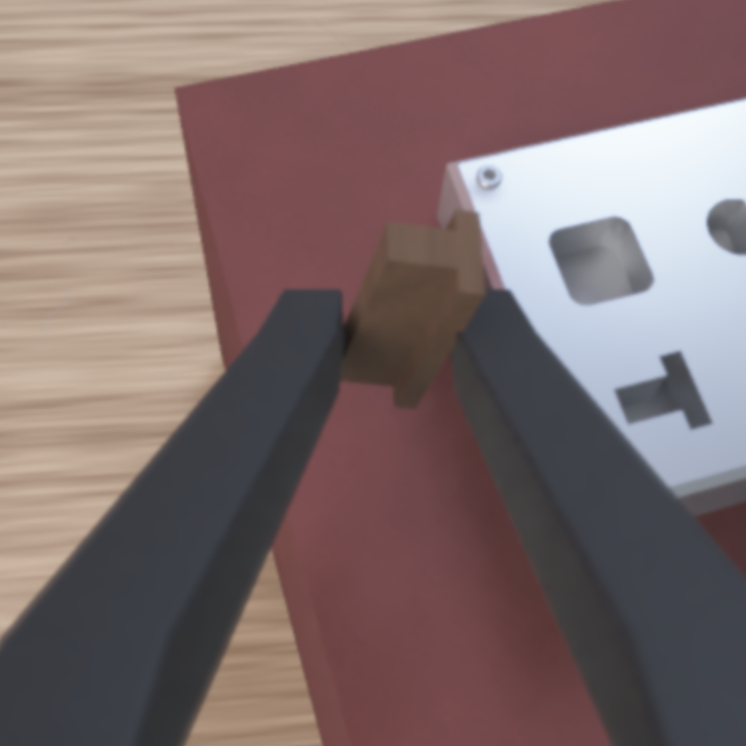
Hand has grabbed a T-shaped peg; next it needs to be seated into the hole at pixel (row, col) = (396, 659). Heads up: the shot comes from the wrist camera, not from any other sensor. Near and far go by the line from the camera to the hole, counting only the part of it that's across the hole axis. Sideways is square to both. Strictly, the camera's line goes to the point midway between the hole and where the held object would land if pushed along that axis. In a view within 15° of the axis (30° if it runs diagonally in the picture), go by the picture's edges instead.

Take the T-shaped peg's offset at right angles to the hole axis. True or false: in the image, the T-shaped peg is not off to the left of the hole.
False
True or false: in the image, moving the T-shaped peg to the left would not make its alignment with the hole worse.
False
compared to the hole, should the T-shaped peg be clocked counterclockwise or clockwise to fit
counterclockwise
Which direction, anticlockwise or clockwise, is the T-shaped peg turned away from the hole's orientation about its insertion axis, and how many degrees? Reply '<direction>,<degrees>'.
clockwise,17
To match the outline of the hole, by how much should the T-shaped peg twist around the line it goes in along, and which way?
Anticlockwise, 17°.
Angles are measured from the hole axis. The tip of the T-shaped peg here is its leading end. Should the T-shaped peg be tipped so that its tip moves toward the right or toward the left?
Its tip should move toward the right.
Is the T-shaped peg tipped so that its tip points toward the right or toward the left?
Its tip points toward the left.
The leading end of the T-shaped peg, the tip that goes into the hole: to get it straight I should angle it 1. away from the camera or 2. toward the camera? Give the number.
1
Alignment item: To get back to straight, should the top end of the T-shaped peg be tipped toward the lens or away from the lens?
The top end should be tipped 7° toward the lens.
